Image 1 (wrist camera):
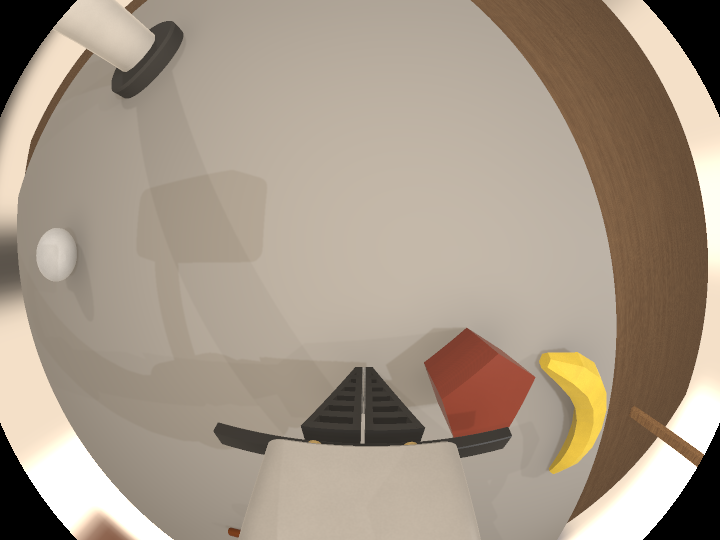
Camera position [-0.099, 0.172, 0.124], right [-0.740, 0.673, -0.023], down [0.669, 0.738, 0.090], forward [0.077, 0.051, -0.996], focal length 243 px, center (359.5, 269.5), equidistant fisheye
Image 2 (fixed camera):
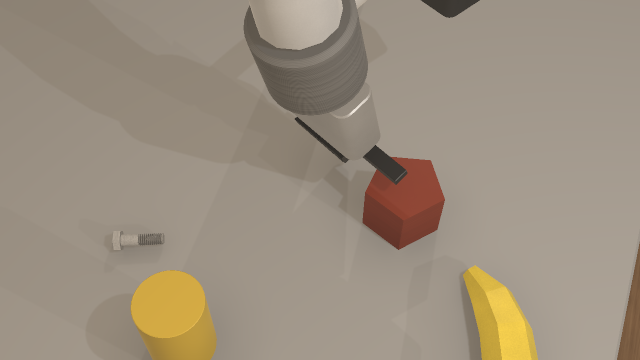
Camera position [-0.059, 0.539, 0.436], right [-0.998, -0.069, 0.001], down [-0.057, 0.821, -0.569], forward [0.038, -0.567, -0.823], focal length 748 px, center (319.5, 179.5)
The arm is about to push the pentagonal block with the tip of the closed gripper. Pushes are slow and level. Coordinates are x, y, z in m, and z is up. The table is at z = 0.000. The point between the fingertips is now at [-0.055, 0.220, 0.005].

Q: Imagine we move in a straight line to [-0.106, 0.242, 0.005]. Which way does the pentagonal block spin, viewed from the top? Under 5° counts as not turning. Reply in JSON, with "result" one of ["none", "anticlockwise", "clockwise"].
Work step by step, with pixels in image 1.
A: The push goes from [363, 371] to [460, 337].
In image 1, it goes mostly right.
The center of mass is at [476, 384]. Projected to the push's height, it's at [467, 372].
The push's line passes above the center of mass.
Pushing right, above the center of mass, turns it clockwise.
Answer: {"result": "clockwise"}

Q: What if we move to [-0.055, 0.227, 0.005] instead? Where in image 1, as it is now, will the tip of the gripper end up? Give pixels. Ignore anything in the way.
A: [372, 378]

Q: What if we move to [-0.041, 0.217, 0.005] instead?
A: [341, 382]

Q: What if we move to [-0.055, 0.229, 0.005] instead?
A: [374, 381]
